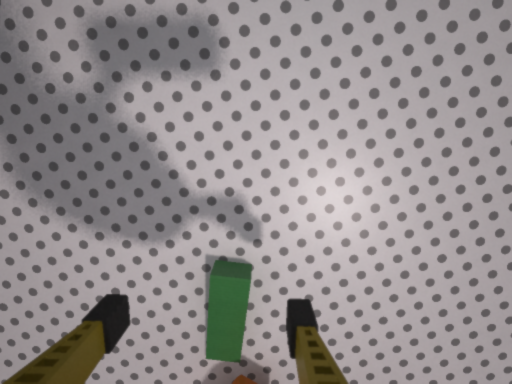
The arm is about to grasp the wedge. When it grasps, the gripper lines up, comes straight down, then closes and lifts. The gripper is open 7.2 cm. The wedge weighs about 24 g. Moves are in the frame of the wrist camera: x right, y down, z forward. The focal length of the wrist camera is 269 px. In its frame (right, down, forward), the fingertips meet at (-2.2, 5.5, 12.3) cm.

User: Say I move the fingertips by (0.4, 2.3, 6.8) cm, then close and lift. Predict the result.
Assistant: It's held firmly, and lifts cleanly.

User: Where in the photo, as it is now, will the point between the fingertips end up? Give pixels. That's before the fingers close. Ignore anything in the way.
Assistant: (230, 301)

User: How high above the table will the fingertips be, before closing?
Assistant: 0.8 cm
